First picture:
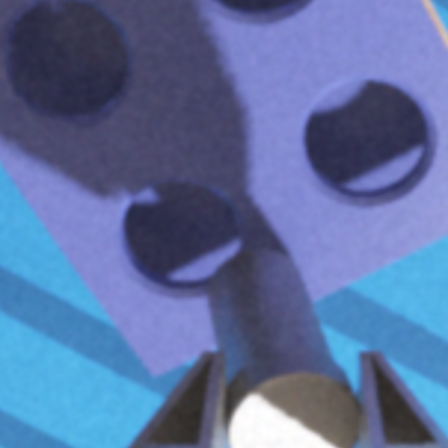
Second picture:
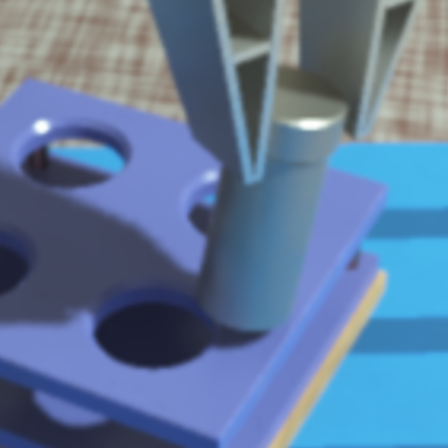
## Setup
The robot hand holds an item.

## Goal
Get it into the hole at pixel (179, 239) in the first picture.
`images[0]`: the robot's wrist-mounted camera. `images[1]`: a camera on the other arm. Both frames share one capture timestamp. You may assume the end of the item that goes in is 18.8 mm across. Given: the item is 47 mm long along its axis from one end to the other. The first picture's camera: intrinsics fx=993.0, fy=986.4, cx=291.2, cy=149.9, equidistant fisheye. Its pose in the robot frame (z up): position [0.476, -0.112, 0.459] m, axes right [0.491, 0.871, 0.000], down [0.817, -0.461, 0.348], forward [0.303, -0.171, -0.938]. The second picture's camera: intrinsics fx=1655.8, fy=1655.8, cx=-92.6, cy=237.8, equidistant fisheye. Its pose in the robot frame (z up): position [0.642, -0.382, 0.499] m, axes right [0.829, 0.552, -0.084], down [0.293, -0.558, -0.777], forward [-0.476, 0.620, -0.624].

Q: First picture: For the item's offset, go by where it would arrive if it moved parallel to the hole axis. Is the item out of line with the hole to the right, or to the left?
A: right
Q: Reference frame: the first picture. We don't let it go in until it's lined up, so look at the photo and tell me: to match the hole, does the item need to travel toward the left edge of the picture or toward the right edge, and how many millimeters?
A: Toward the left edge, 15.6 mm
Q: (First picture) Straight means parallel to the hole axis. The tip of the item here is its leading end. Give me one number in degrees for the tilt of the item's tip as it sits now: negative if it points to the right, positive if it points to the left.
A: +10°
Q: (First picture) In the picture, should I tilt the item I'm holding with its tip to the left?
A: No
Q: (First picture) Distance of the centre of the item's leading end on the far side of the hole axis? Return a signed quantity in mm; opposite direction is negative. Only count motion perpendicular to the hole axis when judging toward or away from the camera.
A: 6.3
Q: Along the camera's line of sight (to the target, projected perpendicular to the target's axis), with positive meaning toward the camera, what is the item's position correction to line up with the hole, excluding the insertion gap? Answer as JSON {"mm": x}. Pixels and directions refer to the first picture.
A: {"mm": 6.3}
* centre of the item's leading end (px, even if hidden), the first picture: [254, 287]
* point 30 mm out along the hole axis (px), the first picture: [161, 317]
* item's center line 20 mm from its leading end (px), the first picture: [269, 341]
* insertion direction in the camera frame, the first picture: [0.00, -0.35, 0.94]
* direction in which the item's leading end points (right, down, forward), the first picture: [-0.17, -0.35, 0.92]
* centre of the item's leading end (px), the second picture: [241, 308]
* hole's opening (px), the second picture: [153, 321]
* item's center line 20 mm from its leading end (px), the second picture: [261, 221]
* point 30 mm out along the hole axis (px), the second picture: [154, 196]
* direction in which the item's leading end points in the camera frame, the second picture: [-0.07, 0.82, 0.57]
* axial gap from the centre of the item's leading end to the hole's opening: 3.0 mm
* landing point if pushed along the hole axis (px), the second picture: [241, 320]
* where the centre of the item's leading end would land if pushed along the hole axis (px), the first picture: [254, 280]
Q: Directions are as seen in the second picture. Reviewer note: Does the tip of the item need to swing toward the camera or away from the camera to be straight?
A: The tip needs to swing 6° away from the camera.
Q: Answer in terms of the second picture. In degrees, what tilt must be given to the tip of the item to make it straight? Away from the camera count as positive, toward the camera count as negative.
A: +6°
